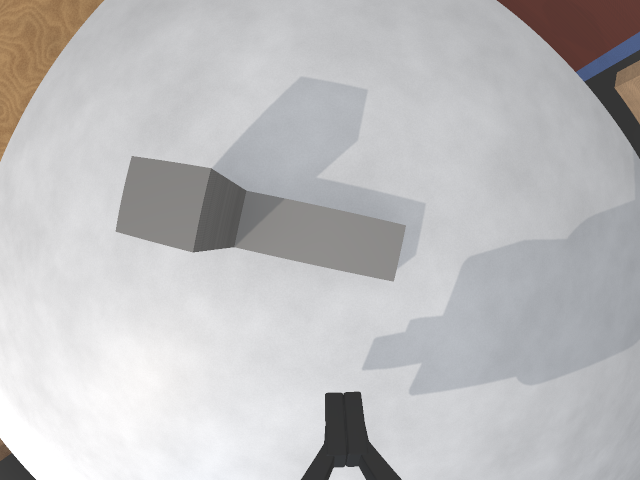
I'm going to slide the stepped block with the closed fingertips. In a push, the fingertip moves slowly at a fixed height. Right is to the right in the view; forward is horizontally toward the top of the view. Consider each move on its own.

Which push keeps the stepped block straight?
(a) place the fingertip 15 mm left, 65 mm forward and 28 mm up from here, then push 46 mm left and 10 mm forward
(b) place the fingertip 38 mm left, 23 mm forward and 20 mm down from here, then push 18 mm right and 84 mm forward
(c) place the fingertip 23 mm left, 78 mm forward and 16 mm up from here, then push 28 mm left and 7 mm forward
(c)

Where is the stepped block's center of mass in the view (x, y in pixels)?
(244, 219)

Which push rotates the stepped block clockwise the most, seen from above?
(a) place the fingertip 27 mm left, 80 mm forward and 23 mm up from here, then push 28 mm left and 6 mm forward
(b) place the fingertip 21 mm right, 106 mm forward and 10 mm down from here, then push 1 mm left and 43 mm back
(b)

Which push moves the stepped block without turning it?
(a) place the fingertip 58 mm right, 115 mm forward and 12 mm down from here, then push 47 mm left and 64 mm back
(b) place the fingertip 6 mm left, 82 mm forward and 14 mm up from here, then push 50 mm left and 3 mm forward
(b)
